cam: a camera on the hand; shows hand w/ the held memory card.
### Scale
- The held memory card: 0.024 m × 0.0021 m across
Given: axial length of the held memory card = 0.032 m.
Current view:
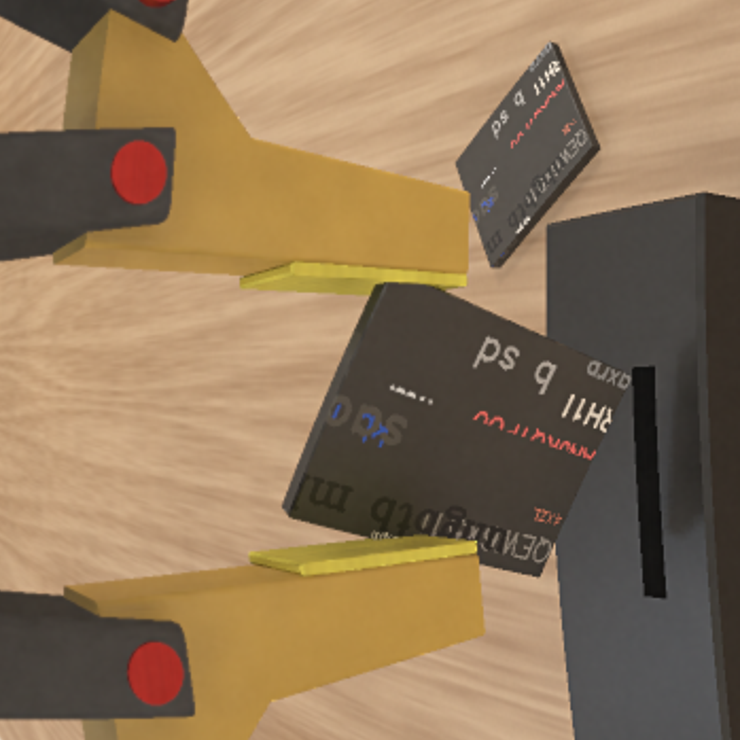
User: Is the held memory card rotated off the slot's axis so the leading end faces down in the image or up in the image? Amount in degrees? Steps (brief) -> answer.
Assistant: Leading end at [579, 474]
30 mm back along its center line: [350, 397]
If it were straight, that would be at [335, 495]
The difference has a component of 96.6 px up in the image
At about 11.41 px/mm, that's 96.6 / 11.41 = 8.5 mm
Its rear end leans asin(8.5 / 30) = 16° that way, so its leading end points down in the image
Final answer: 16° down
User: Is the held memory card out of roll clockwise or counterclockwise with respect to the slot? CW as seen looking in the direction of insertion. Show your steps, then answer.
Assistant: Across its leading end, its midline runs from [535, 573] to [627, 373]
Matched to the slot, that would run from [563, 586] to [598, 366]
So it's rolled about 23° clockwise
Final answer: Clockwise
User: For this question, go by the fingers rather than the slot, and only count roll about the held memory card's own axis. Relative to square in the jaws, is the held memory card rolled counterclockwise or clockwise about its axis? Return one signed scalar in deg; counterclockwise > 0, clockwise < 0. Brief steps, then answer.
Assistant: Across its leading end, its midline runs from [535, 573] to [627, 373]
Square in the fingers, that would run from [563, 586] to [598, 366]
So it's rolled about 24° clockwise
Final answer: -24
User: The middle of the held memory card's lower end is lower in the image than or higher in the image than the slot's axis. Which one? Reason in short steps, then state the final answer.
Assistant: Leading end at [579, 474], slot at [647, 483]
Gap along the axis ≈ 7.9 mm
Pushed straight in, it lands at [633, 469]
Its miss has a component of 14.5 px up in the image
Scale that way ≈ 9.03 px/mm
Offset = 14.5 / 9.03 = 1.6 mm
Final answer: Higher
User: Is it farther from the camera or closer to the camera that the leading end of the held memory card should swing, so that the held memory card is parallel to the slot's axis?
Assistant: Closer
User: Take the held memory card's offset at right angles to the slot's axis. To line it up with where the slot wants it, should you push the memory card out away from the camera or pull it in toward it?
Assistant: Pull in
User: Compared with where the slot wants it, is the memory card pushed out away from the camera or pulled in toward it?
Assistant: Pushed out
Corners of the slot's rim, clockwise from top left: [631, 367], [654, 365], [667, 599], [644, 596]
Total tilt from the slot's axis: 17°
